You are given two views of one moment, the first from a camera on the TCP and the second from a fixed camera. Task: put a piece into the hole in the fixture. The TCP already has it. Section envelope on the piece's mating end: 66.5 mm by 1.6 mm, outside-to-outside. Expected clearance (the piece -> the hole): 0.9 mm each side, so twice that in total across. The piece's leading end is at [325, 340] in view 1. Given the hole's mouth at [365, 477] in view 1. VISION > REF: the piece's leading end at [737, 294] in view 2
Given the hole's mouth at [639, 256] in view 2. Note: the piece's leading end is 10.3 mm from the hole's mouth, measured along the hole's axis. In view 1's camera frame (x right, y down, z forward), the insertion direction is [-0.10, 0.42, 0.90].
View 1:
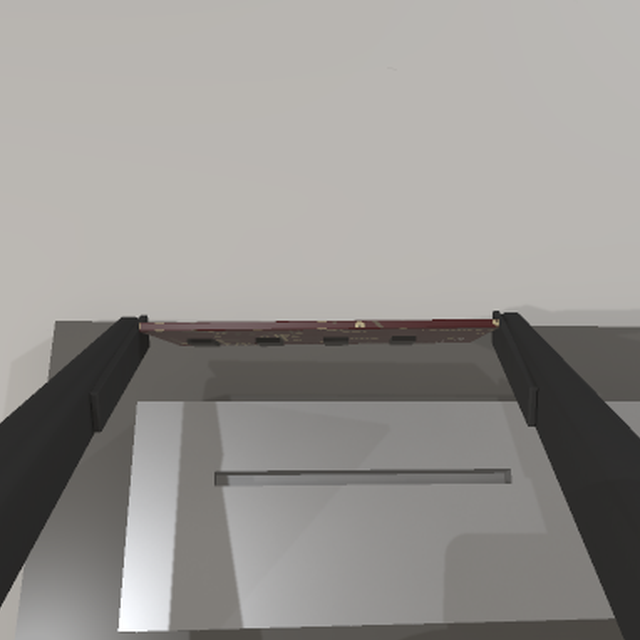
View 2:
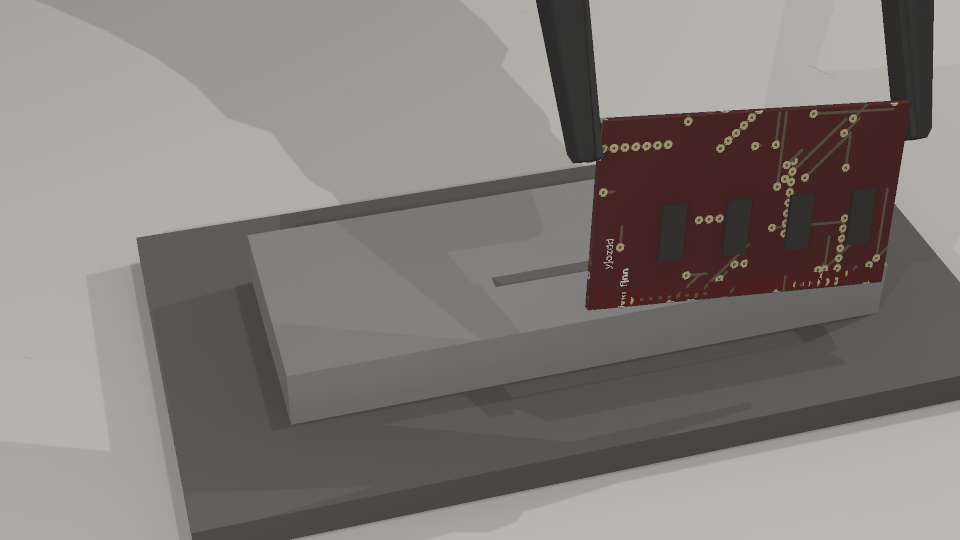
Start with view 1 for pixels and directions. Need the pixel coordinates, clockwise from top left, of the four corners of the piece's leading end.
[186, 338], [463, 335], [464, 342], [185, 345]
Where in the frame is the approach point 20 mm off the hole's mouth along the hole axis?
[376, 461]
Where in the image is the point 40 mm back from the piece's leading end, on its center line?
[319, 325]
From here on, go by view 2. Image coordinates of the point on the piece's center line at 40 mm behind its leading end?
[759, 110]
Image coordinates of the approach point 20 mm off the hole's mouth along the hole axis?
[646, 184]
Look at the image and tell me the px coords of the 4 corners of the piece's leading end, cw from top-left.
[590, 307], [872, 279], [876, 283], [593, 310]
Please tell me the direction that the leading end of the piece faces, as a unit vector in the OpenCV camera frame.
[-0.04, 0.91, 0.41]
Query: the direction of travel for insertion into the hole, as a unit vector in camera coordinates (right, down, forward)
[-0.02, 0.77, 0.63]
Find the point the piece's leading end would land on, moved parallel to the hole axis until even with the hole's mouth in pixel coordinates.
[731, 332]
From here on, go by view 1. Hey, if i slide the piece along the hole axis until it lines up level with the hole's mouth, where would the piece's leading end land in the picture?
[322, 354]
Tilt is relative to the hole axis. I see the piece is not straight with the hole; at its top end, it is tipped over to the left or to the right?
It is tipped to the left.
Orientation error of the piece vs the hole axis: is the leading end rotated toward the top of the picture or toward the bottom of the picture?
Up
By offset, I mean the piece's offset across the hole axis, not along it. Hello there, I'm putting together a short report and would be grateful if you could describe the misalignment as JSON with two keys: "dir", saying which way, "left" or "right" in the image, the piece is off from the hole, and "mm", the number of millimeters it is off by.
{"dir": "left", "mm": 10.4}
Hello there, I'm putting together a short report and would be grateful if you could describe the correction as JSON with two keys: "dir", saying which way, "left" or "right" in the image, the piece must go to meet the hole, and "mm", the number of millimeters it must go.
{"dir": "right", "mm": 10.4}
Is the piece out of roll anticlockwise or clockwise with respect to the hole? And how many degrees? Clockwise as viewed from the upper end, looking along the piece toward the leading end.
0°
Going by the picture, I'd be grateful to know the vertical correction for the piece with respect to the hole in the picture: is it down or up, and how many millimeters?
Down, 28.8 mm
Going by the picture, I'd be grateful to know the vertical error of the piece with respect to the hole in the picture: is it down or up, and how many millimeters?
Up, 28.8 mm
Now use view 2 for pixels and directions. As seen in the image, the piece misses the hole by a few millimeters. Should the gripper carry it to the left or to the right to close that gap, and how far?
To the left, 21.7 mm
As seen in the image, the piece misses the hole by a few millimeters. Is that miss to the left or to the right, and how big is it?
To the right, 21.7 mm
